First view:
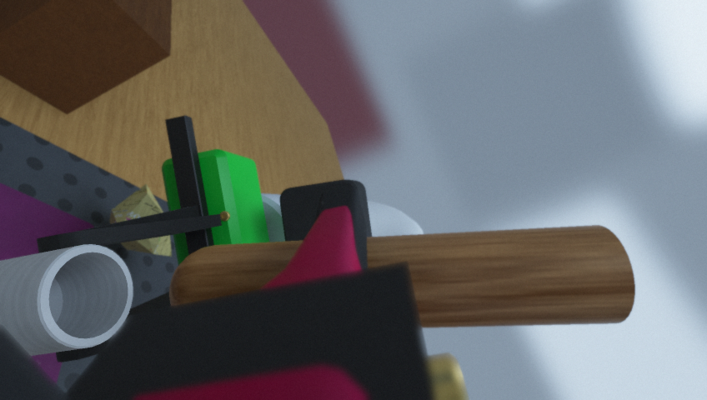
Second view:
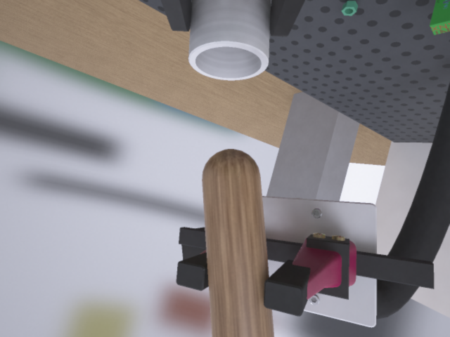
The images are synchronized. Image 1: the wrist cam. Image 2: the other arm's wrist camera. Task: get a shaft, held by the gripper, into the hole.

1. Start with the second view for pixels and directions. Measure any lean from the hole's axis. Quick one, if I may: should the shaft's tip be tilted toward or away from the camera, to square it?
Toward
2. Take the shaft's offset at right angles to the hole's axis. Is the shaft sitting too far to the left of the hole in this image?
No
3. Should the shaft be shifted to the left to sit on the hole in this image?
Yes
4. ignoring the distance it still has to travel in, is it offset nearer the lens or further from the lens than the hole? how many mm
further from the lens, 4 mm
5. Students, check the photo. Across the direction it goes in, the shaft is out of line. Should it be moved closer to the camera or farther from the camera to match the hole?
Closer
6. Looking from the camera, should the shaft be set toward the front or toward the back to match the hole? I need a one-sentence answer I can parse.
It should be set toward the front.
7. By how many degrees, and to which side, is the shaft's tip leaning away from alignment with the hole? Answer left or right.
6.9 degrees, left
